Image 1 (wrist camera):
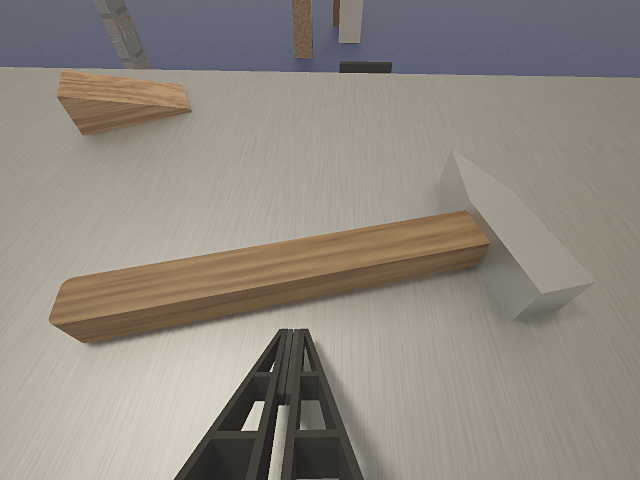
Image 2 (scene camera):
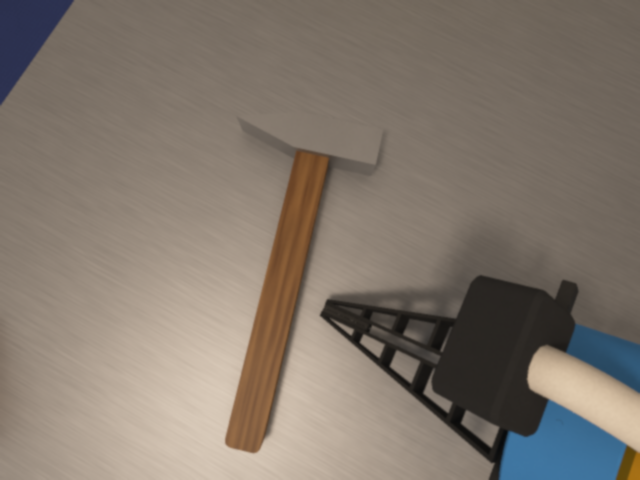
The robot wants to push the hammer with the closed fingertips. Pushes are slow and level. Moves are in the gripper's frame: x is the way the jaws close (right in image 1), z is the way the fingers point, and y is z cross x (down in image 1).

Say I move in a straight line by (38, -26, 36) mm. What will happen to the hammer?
It slides, and turns clockwise by about 20° (seen from above).
